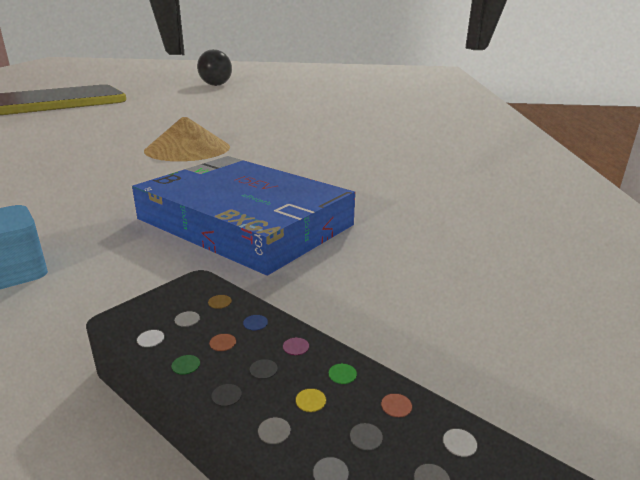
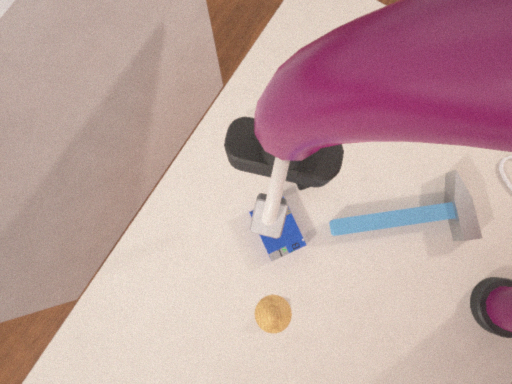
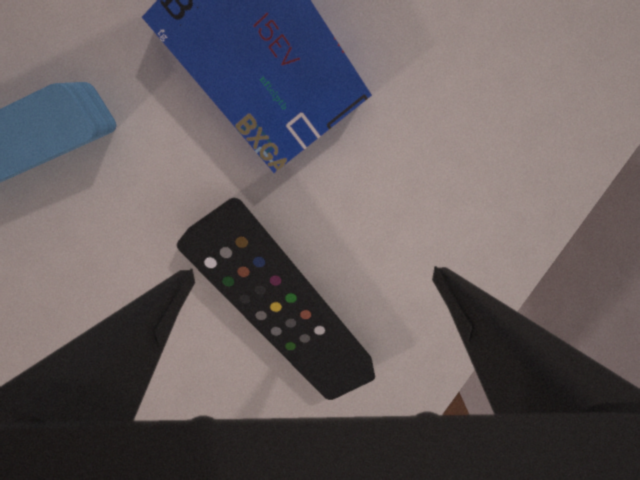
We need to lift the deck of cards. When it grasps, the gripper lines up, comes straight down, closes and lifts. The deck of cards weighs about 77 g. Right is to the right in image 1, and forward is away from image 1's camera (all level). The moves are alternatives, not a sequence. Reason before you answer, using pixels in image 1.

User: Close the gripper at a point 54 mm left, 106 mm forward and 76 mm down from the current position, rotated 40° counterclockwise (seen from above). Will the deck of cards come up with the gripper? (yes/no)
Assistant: Open fingertips: (167, 196) and (280, 153)
Their height above the table: 11 mm
Way in: a finger hits the deck of cards at (161, 183).
Answer: no

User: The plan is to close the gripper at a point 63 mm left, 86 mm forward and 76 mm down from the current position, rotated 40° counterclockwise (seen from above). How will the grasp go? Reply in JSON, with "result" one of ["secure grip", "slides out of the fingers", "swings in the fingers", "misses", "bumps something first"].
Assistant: Open fingertips: (135, 212) and (263, 163)
Their height above the table: 11 mm
Way in: clear.
The fingers overlap it by 6 mm from their tips.
Width at the pads: 62 mm
Once gripped, the pads press on it about 5° from head-on.
Weight: about 77 g
Center of mass: (244, 205), 30 mm horizontally from the middle of where it's gripped
The pads can hold that.
Answer: {"result": "secure grip"}
